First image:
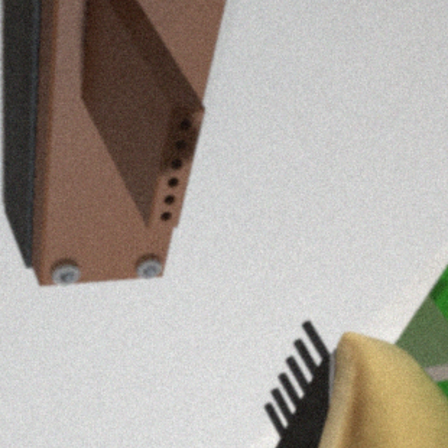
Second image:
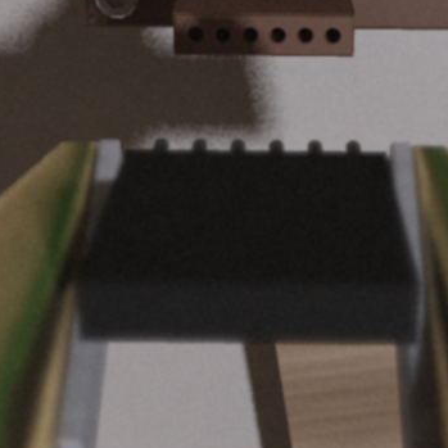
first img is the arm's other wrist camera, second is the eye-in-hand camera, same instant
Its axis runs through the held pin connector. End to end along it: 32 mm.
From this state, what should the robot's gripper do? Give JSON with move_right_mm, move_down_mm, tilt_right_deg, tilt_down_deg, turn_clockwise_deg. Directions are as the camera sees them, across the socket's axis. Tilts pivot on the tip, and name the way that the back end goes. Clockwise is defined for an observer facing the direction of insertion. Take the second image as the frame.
{"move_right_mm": 0.0, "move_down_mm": 0.1, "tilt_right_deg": 0, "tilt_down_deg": 0, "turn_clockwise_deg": 0}
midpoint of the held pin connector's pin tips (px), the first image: (285, 367)
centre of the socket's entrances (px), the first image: (175, 173)
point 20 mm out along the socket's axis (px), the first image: (223, 258)
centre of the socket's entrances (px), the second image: (263, 35)
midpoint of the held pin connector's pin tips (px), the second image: (257, 146)
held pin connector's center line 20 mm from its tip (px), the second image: (252, 237)
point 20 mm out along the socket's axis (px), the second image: (261, 79)
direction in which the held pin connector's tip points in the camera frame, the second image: [0.01, -0.36, 0.93]
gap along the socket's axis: 42 mm
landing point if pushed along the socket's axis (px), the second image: (263, 34)
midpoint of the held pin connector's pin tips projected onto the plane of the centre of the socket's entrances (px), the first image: (176, 173)
